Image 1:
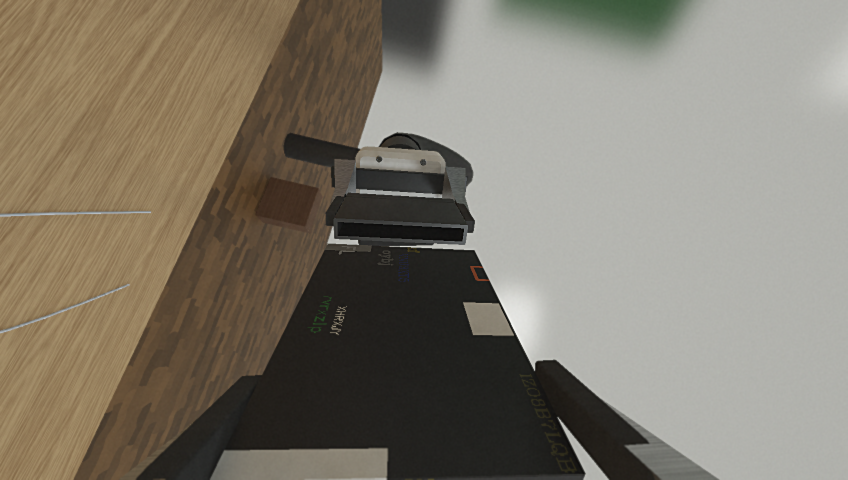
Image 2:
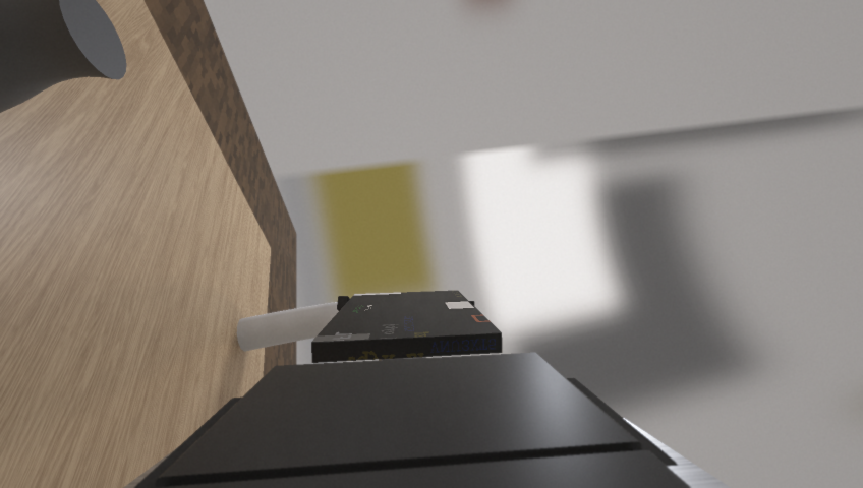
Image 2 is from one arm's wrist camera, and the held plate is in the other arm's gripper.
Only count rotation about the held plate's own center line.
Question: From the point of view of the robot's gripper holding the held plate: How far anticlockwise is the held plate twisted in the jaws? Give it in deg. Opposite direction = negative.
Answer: -4.4
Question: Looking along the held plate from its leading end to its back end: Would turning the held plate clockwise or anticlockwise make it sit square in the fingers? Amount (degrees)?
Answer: 4.4° clockwise
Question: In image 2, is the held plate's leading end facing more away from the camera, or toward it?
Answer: toward
